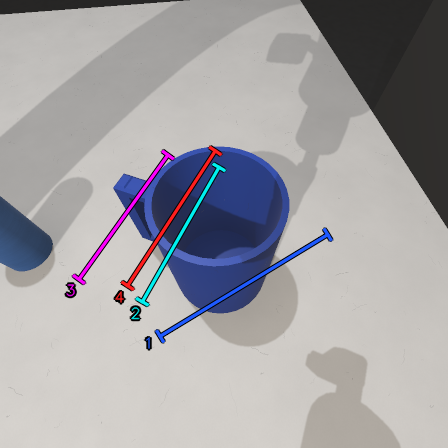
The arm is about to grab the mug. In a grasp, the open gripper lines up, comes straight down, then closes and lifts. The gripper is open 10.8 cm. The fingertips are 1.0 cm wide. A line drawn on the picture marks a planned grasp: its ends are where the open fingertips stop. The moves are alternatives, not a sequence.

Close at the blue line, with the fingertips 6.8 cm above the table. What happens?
A finger catches its edge, and pushes it aside.

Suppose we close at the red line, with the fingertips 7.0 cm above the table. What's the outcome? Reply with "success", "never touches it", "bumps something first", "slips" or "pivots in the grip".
success
